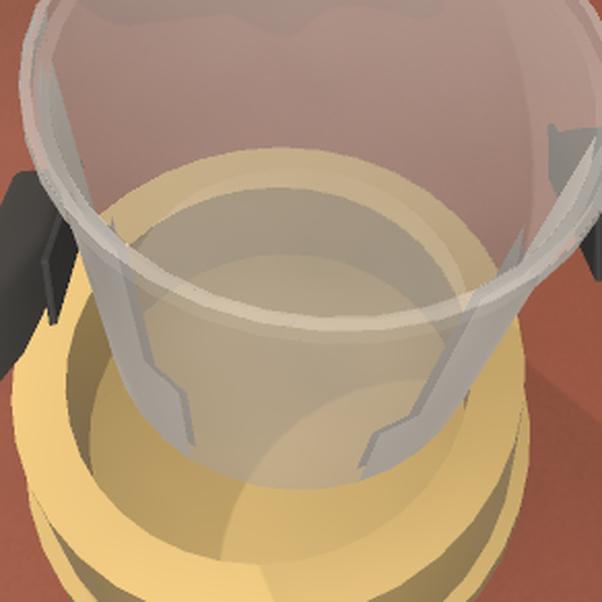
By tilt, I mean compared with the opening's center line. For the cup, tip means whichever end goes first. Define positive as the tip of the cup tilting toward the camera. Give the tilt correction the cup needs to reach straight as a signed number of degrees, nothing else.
-2

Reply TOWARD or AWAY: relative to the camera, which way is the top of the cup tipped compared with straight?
AWAY

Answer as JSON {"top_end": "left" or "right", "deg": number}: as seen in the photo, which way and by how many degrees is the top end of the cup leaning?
{"top_end": "right", "deg": 7}

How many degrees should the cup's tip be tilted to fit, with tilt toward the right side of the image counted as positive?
7°

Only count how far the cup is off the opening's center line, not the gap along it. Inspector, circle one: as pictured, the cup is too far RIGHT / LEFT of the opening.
Right

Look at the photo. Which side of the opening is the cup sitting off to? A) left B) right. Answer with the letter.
B

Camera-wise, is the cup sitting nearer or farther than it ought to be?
nearer

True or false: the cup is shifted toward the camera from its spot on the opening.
True
